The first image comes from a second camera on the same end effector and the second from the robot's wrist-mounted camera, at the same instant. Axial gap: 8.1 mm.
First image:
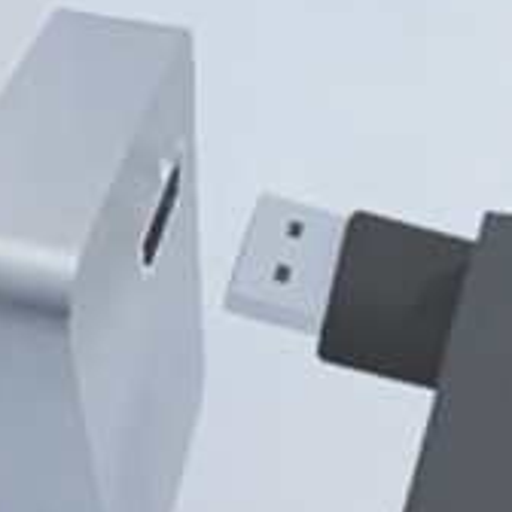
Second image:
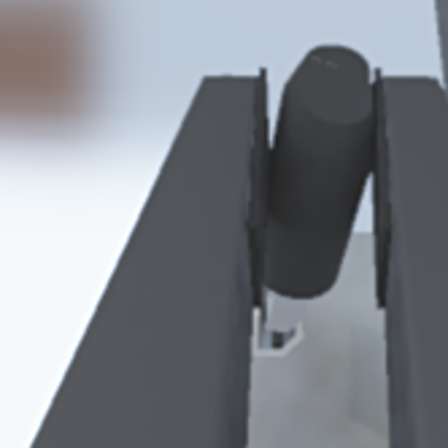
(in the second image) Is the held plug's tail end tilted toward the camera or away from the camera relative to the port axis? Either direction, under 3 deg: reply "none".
none
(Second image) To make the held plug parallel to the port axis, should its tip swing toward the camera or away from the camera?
toward
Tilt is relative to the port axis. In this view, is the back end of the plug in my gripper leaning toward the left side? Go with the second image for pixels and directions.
No
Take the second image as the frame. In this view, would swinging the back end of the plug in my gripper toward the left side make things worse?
No
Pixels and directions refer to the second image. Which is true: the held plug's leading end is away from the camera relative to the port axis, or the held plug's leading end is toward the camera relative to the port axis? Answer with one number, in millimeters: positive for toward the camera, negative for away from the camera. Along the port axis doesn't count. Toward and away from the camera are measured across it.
2.8
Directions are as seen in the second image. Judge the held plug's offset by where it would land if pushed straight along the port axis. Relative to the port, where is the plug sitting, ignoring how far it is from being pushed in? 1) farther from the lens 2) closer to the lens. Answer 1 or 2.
2
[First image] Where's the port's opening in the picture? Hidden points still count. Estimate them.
(162, 211)
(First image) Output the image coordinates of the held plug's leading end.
(240, 255)
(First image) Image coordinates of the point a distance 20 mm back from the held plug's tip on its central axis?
(447, 312)
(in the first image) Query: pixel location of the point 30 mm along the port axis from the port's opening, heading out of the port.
(477, 257)
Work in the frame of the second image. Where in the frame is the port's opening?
(276, 306)
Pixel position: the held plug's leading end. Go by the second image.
(285, 287)
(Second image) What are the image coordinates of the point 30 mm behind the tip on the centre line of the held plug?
(325, 129)
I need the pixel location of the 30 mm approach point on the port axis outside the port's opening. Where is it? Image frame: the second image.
(270, 156)
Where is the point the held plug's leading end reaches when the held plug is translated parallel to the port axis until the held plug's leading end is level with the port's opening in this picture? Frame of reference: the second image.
(287, 322)
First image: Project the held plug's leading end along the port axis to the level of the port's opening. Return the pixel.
(156, 241)
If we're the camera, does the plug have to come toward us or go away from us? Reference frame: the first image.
away from us
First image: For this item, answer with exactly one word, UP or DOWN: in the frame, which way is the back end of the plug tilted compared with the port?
DOWN
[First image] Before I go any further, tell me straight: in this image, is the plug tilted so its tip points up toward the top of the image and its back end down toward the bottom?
Yes
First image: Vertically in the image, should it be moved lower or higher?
Higher
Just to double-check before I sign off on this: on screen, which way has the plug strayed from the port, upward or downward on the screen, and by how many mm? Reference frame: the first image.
Downward, 2.9 mm
